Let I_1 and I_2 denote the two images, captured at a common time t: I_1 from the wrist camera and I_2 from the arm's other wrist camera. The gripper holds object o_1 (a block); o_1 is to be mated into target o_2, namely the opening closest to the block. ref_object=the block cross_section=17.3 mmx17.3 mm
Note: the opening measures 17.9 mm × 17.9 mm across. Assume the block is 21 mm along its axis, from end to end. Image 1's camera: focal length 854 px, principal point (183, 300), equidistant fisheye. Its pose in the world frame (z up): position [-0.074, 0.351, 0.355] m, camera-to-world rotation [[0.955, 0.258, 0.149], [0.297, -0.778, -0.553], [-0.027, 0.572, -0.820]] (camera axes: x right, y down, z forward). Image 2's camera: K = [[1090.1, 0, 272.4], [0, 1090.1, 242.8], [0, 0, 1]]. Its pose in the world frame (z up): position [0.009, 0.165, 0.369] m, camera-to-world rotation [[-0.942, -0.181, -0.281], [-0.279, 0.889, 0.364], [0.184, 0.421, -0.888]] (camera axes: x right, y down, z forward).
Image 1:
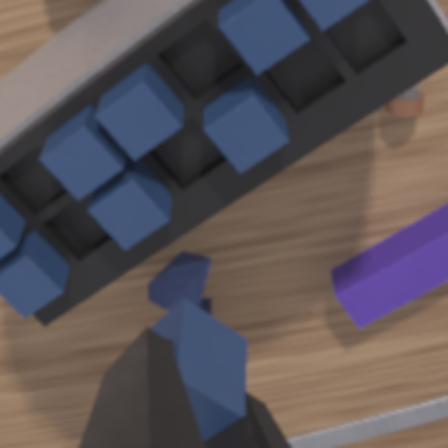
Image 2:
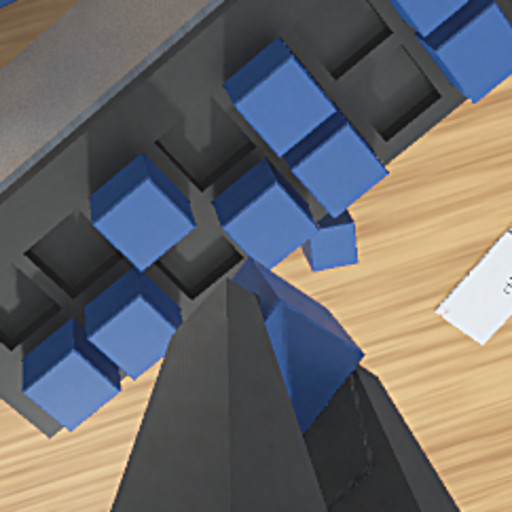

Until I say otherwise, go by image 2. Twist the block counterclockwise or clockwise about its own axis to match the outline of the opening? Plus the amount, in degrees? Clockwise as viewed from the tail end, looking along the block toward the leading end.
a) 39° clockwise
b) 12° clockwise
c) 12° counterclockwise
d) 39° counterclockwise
b
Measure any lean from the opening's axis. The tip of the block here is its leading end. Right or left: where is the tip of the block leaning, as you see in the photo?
left
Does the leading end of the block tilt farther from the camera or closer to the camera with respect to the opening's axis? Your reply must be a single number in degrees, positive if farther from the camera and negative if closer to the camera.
+7
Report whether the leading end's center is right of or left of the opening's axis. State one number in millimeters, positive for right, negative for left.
-2.4
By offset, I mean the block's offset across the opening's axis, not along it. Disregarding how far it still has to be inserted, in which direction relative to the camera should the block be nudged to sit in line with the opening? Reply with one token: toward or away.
away
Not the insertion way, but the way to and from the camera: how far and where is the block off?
1.6 mm too close to the camera
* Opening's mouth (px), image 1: (187, 154)
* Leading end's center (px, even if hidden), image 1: (190, 339)
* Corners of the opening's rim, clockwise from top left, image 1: (145, 149), (192, 116), (228, 159), (182, 191)
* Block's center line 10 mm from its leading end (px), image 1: (186, 373)
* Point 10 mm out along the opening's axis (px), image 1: (186, 168)
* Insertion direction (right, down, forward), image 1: [0.03, -0.57, 0.82]
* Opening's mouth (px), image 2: (205, 144)
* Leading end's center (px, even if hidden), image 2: (258, 322)
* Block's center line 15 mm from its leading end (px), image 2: (279, 356)
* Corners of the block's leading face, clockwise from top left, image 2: (249, 258), (323, 308), (266, 384), (191, 336)
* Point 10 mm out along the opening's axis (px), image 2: (211, 159)
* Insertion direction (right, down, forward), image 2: [-0.18, -0.42, 0.89]
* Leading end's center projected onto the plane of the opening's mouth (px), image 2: (194, 142)
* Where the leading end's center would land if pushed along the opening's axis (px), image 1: (196, 157)
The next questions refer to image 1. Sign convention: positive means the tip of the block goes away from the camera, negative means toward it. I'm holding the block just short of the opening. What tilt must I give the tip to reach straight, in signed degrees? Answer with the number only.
8
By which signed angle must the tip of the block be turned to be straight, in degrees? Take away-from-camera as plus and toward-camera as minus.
+8°
